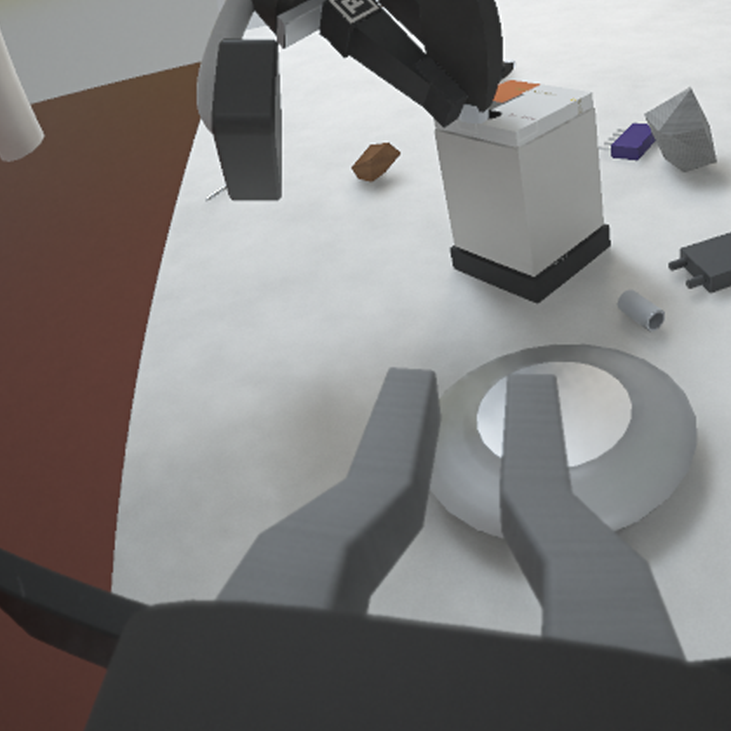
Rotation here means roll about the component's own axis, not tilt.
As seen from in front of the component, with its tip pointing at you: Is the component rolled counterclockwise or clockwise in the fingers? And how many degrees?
clockwise, 12°

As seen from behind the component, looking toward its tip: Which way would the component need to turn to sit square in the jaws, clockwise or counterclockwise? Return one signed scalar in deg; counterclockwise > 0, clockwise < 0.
-12
